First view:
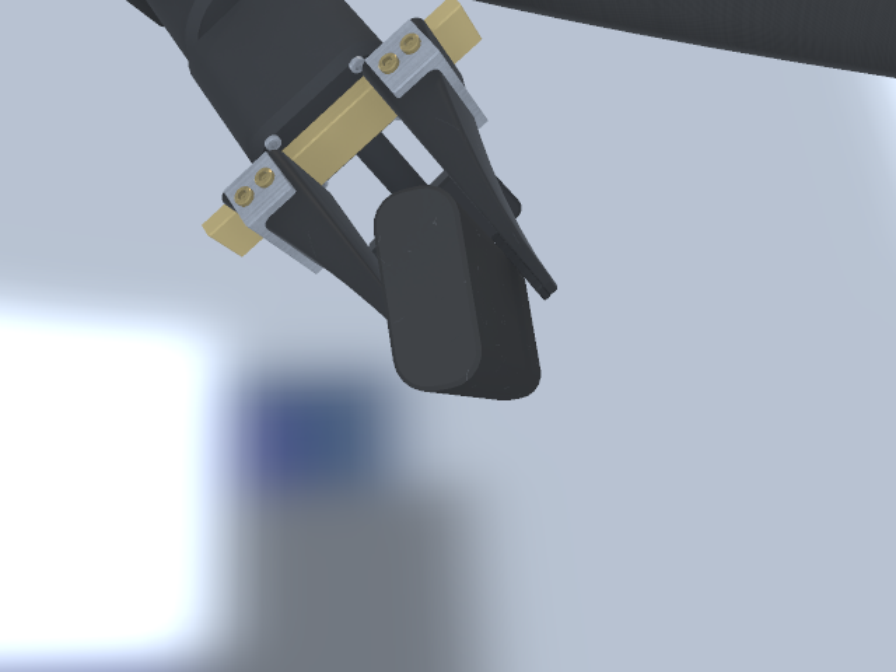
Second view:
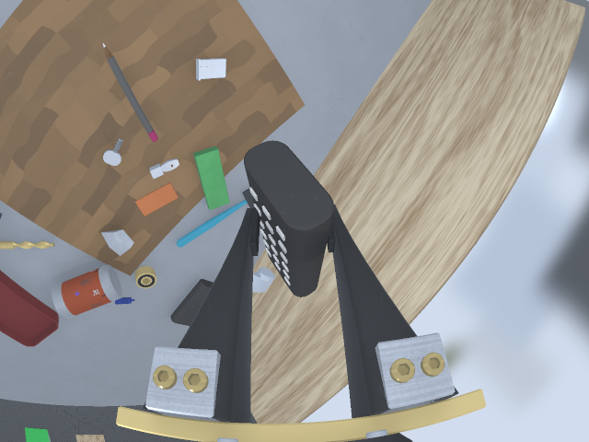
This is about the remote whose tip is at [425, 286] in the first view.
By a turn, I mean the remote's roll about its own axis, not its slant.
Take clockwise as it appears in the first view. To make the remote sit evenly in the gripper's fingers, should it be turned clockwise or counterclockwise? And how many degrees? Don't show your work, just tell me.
30° counterclockwise
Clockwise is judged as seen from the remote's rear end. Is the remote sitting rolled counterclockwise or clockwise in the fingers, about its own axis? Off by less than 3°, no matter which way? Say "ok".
counterclockwise
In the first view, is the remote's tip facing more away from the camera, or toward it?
toward
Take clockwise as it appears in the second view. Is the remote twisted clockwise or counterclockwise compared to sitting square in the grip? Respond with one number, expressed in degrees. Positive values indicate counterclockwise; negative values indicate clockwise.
30
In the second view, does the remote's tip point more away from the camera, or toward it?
away
